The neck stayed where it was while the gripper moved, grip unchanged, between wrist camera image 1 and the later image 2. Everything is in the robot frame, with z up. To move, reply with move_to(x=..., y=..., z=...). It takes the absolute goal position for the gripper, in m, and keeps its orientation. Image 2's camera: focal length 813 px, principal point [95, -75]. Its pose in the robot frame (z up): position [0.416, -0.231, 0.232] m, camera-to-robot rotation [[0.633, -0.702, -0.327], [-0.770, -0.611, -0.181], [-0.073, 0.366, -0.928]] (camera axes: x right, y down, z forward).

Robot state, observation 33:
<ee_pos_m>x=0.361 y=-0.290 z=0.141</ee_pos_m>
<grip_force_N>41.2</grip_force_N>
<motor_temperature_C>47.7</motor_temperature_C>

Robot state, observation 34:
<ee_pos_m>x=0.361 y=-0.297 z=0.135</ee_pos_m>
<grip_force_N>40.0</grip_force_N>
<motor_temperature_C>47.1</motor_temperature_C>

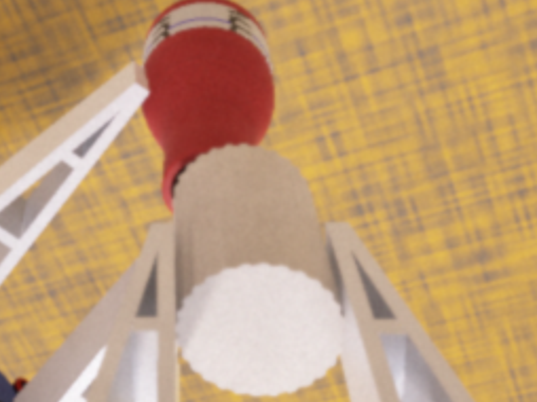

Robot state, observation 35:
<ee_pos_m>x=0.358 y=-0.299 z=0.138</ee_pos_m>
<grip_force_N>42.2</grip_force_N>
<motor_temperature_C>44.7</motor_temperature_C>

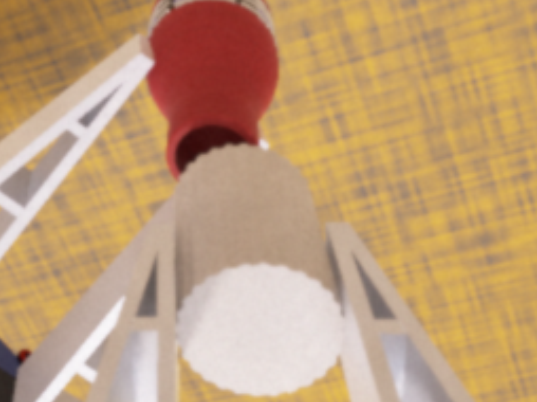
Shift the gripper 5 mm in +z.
move_to(x=0.358, y=-0.299, z=0.143)
